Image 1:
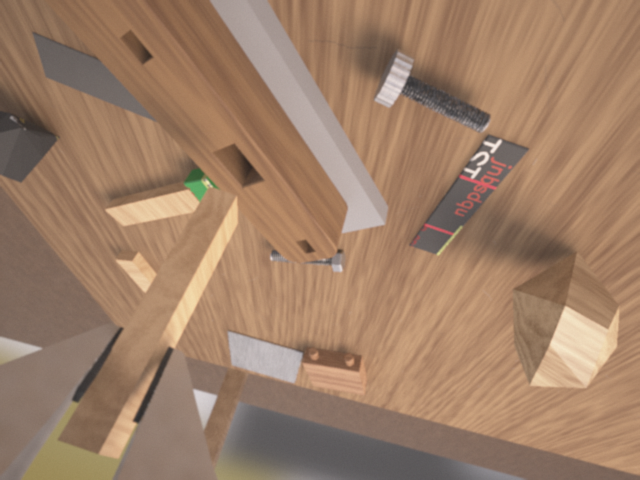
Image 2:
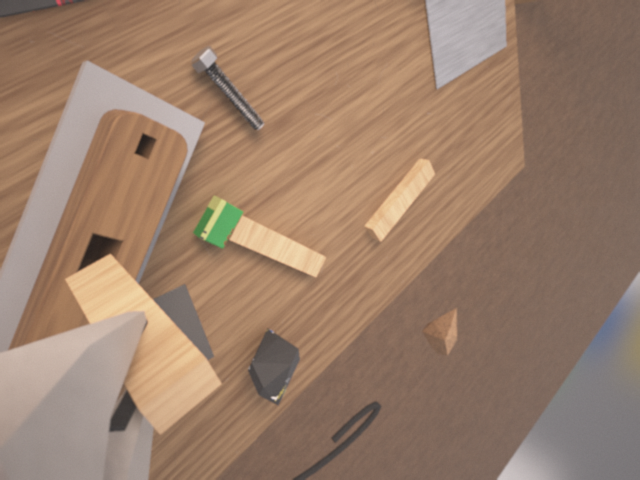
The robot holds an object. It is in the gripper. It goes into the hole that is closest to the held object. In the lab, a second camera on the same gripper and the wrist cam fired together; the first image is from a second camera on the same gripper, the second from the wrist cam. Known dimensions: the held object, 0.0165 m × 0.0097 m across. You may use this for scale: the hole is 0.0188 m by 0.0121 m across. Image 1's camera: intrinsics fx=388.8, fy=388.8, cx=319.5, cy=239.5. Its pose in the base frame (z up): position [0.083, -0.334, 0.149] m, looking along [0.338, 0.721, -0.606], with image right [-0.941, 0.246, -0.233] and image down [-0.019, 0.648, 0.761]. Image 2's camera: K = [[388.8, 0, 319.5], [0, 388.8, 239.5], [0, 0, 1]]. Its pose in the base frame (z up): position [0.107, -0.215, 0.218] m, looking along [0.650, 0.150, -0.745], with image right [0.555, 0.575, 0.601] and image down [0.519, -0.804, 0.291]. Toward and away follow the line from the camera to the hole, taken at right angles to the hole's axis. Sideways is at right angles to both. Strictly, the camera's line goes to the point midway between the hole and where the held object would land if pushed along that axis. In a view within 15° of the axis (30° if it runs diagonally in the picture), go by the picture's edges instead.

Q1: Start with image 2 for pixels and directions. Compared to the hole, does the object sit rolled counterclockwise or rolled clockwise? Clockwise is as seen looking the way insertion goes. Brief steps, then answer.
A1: Across its leading end, its midline runs from [73, 289] to [117, 264]
Matched to the hole, that would run from [87, 297] to [103, 255]
So it's rolled about 42° clockwise
Answer: Clockwise

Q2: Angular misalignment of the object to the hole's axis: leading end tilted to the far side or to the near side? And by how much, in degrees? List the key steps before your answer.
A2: If it were straight, the object would be seen about 23° from end-on
It's seen about 25° from end-on
Its tail end leans 25 - 23 = 2° to the far side, so its leading end points to the near side
Answer: 2° to the near side

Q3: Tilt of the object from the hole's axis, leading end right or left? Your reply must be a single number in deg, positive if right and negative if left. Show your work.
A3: Leading end at [95, 276]
50 mm back along its center line: [141, 338]
If it were straight, that would be at [127, 342]
The difference has a component of 14.3 px right
At about 4.12 px/mm, that's 14.3 / 4.12 = 3.5 mm
Its tail end leans asin(3.5 / 50) = 4° that way, so its leading end points left
Answer: -4

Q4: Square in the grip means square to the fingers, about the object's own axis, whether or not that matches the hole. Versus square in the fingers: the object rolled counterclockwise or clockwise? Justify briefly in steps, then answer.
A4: Across its leading end, its midline runs from [73, 289] to [117, 264]
Square in the fingers, that would run from [70, 283] to [119, 269]
So it's rolled about 17° counterclockwise
Answer: Counterclockwise

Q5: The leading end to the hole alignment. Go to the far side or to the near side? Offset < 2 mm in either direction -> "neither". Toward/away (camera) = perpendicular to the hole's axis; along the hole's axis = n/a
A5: Far side

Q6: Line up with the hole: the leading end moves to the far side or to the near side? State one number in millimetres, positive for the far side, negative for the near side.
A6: 3.3
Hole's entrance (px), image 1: [238, 166]
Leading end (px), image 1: [224, 205]
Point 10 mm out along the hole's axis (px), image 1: [228, 184]
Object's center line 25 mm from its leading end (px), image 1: [191, 264]
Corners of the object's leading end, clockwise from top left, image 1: [209, 186], [237, 195], [237, 223], [212, 215]
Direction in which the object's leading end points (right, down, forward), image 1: [0.27, -0.79, 0.55]
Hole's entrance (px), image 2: [100, 258]
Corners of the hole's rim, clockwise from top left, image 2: [93, 233], [123, 241], [107, 281], [76, 275]
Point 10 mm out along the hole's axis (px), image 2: [104, 266]
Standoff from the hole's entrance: 23.6 mm
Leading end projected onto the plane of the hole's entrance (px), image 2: [86, 255]
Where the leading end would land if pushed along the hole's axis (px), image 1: [247, 162]

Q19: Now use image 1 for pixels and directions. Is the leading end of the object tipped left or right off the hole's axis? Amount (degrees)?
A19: 0°

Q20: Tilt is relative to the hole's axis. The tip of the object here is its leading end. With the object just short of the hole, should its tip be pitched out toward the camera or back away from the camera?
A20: Back away from the camera
